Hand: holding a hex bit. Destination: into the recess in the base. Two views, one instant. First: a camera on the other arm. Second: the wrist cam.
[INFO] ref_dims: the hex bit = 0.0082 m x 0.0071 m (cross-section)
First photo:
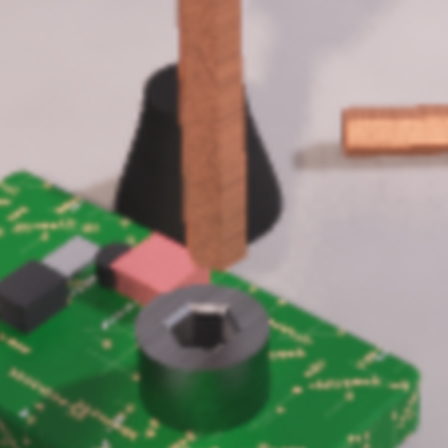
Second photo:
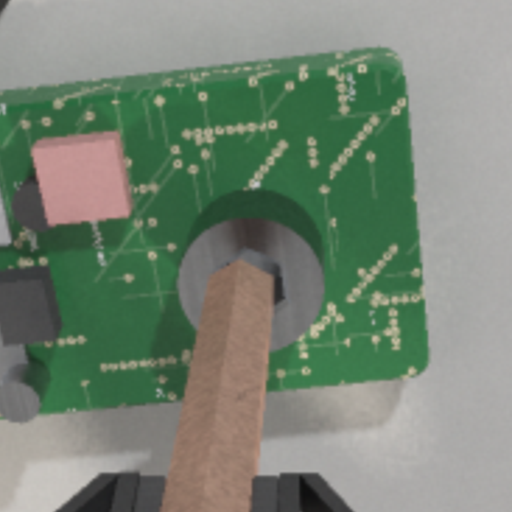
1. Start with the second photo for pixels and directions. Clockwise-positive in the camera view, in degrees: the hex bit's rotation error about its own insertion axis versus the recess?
7°

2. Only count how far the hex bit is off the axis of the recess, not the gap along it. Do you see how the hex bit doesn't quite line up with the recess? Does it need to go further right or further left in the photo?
It needs to go further right.

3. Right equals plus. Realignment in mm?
1.1 mm

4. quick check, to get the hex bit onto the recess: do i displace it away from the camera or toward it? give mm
away from the camera, 3.3 mm

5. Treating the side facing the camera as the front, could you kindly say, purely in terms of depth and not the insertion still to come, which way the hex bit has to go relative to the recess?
Toward the back

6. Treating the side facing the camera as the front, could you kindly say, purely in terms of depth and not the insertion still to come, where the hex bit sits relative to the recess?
In front of it
